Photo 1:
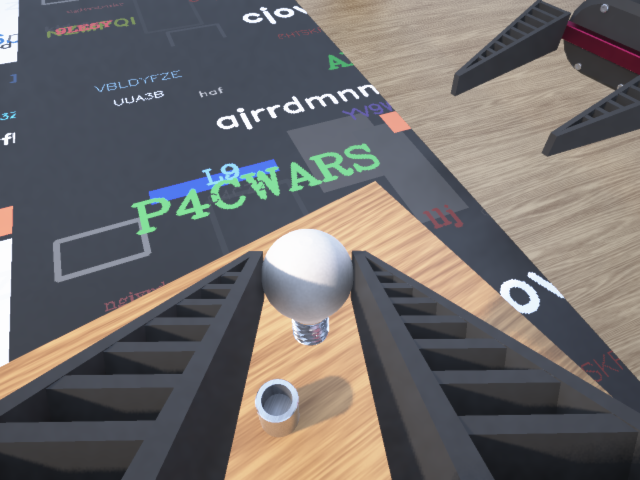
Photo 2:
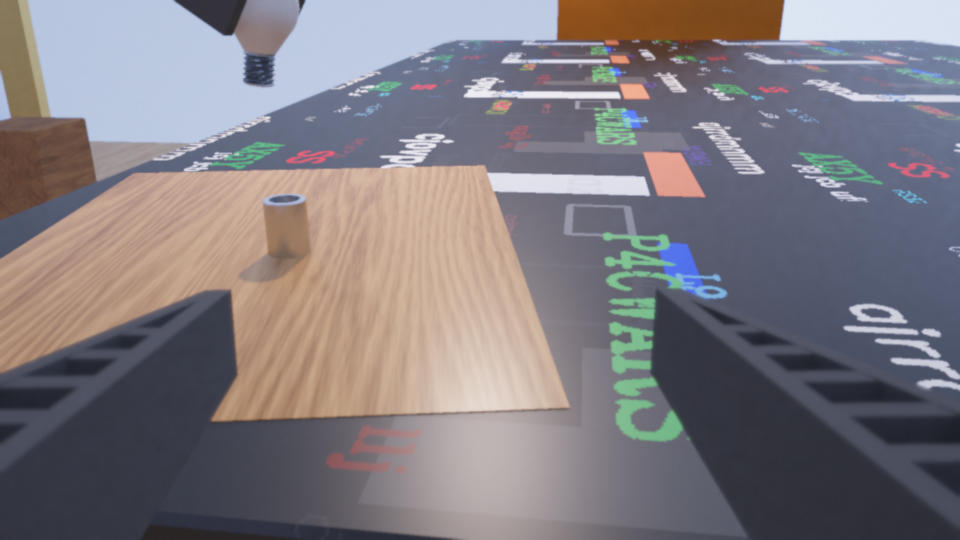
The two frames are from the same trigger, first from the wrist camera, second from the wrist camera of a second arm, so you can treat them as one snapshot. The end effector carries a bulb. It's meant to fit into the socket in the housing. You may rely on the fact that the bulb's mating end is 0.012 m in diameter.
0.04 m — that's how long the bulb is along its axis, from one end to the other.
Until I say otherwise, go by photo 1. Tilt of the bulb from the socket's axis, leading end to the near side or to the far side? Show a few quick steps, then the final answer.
Leading end at (311, 331)
30 mm back along its center line: (307, 268)
If it were straight, that would be at (311, 281)
The difference has a component of 14.2 px to the far side
At about 2.99 px/mm, that's 14.2 / 2.99 = 4.7 mm
Its tail end leans asin(4.7 / 30) = 9° that way, so its leading end points to the near side
Answer: Near side

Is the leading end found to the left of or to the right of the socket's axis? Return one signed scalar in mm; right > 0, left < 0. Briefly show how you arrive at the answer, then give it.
Leading end at (311, 331), socket at (276, 399)
Gap along the axis ≈ 48.3 mm
Pushed straight in, it lands at (310, 384)
Its miss has a component of 34.8 px right
Scale that way ≈ 2.42 px/mm
Offset = 34.8 / 2.42 = 14.4 mm
Answer: 14.4

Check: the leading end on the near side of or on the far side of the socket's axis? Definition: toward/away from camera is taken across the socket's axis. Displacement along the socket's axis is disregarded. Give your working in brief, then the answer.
Photo 1: leading end at (311, 331), socket at (276, 399)
Photo 2: leading end at (258, 84), socket at (284, 199)
Let g be the gap along the axis, d the offset away from photo 1's camera, and s the offset to the right in photo 1
s ≈ 14.3 mm
In photo 1 it looks 18.2 mm out along the axis: 0.32 g + 0.94 d - 0.12 s = 18.2
In photo 2 it looks 43.1 mm out along the axis: 0.97 g - 0.16 d - 0.2 s = 43.1
Solving: g = 48.2 mm, d = 4.8 mm
Answer: Far side

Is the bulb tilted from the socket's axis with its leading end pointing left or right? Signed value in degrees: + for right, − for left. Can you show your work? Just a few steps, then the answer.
Leading end at (311, 331)
30 mm back along its center line: (307, 268)
If it were straight, that would be at (311, 281)
The difference has a component of 2.6 px left
At about 3.58 px/mm, that's 2.6 / 3.58 = 0.7 mm
Its tail end leans asin(0.7 / 30) = 1° that way, so its leading end points right
Answer: 1
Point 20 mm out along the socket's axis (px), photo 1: (273, 381)
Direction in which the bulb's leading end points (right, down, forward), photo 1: [0.02, 0.74, 0.67]
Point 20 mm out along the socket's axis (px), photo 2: (279, 151)
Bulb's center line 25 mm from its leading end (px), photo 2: (261, 14)
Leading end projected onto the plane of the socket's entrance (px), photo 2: (271, 209)
